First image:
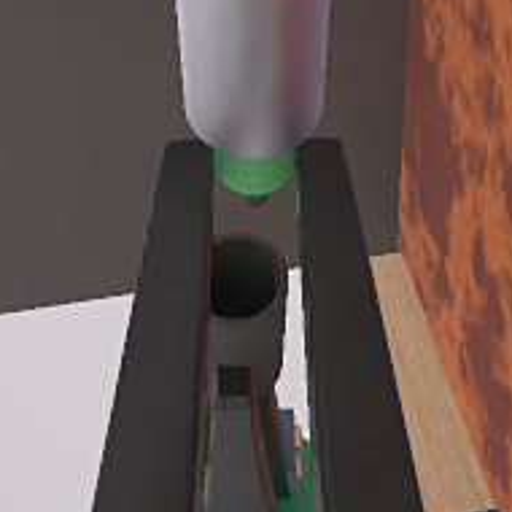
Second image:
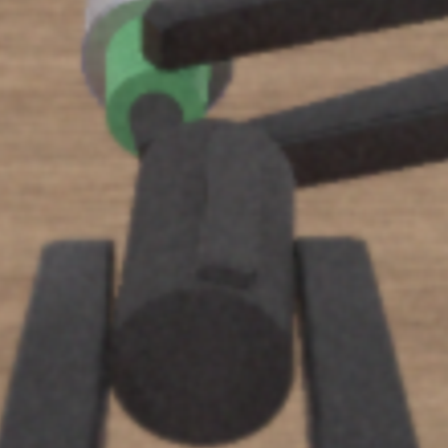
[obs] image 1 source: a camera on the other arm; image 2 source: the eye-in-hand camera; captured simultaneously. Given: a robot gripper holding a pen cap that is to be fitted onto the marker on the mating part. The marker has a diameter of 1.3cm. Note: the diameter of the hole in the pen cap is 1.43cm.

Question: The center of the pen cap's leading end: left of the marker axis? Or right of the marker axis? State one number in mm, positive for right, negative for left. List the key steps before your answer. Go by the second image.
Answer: Leading end at (215, 188), marker at (154, 155)
Gap along the axis ≈ 14.0 mm
Pushed straight on, it lands at (214, 130)
Its miss has a component of 59.9 px right
Scale that way ≈ 8.84 px/mm
Offset = 59.9 / 8.84 = 6.8 mm
=> 6.8

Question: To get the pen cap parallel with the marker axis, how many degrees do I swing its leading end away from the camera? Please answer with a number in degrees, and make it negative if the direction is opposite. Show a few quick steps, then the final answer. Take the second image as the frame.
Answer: Leading end at (215, 188)
30 mm back along its center line: (203, 336)
If it were straight, that would be at (218, 340)
The difference has a component of 3.3 px toward the camera
At about 9.11 px/mm, that's 3.3 / 9.11 = 0.4 mm
Its back end leans asin(0.4 / 30) = 1° that way, so its leading end points away from the camera
=> -1

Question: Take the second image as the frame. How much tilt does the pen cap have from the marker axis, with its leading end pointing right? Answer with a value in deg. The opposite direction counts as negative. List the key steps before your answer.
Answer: Leading end at (215, 188)
30 mm back along its center line: (203, 336)
If it were straight, that would be at (218, 340)
The difference has a component of 14.6 px left
At about 10.78 px/mm, that's 14.6 / 10.78 = 1.4 mm
Its back end leans asin(1.4 / 30) = 3° that way, so its leading end points right
=> 3

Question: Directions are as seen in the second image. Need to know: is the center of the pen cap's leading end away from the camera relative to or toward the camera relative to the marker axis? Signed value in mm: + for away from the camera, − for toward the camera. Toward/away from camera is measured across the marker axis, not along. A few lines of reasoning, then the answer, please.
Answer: The second image: leading end at (215, 188), marker at (154, 155)
The first image: leading end at (236, 278), marker at (255, 196)
Let g be the gap along the axis, d the offset away from the second image's camera, and s the offset to the right in the second image
s ≈ 6.8 mm
In the second image it looks 3.2 mm out along the axis: 0.46 g + 0.89 d - 0.03 s = 3.2
In the first image it looks 13.1 mm out along the axis: 0.51 g - 0.02 d + 0.86 s = 13.1
Solving: g = 14.1 mm, d = -3.5 mm
=> -3.5
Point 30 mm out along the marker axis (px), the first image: (256, 285)
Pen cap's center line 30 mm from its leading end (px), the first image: (236, 348)
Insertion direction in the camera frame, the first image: [0.06, -0.60, -0.80]
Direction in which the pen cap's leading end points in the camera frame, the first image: [0.07, -0.56, -0.82]
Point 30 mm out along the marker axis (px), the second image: (148, 292)
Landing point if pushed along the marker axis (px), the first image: (234, 235)

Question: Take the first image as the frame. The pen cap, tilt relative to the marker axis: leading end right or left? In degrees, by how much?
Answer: Right, 1°

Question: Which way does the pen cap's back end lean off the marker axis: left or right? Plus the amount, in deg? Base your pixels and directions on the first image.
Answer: Left, 1°
